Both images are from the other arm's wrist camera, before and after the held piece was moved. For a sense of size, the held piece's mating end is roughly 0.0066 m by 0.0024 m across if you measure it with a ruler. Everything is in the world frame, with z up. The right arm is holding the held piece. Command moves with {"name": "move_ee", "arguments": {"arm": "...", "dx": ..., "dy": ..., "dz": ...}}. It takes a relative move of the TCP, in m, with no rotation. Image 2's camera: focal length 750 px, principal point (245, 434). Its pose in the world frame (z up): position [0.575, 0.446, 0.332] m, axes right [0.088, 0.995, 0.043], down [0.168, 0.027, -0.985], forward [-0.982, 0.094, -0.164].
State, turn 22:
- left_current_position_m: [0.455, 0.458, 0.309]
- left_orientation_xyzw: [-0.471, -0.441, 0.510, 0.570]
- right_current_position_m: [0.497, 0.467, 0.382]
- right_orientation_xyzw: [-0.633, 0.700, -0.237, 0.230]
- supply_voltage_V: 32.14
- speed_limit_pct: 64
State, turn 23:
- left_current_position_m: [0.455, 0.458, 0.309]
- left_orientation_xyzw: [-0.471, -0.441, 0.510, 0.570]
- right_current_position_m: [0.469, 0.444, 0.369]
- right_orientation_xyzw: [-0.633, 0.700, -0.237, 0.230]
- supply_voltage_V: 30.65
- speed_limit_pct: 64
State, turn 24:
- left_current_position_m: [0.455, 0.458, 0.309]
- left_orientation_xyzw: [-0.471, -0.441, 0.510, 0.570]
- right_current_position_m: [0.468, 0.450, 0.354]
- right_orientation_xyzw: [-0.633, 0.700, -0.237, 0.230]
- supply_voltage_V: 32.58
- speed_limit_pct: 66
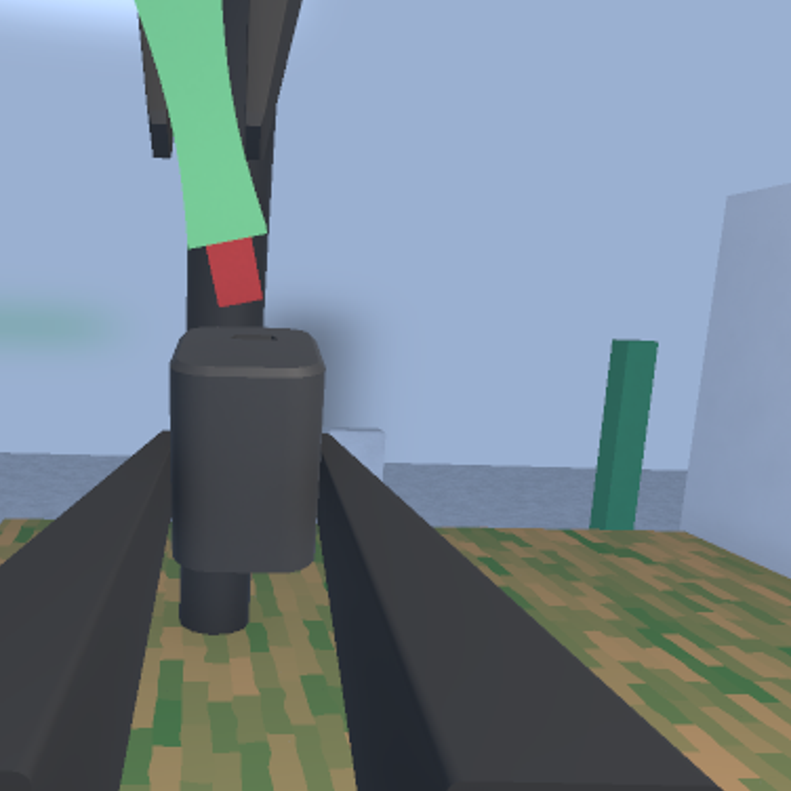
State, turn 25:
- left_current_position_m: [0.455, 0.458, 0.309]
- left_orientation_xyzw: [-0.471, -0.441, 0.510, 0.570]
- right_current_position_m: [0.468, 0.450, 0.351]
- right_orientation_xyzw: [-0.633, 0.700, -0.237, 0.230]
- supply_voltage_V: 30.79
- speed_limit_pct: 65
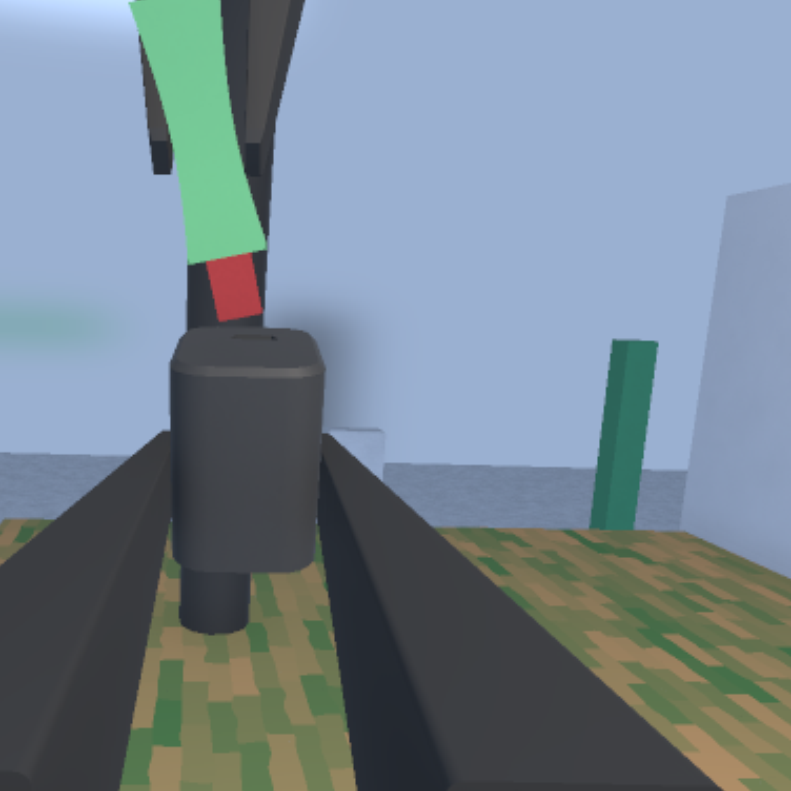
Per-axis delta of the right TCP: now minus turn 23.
[-0.001, 0.006, -0.018]
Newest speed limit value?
65%
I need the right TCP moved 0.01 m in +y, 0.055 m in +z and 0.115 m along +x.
{"name": "move_ee", "arguments": {"arm": "right", "dx": 0.115, "dy": 0.010, "dz": 0.055}}
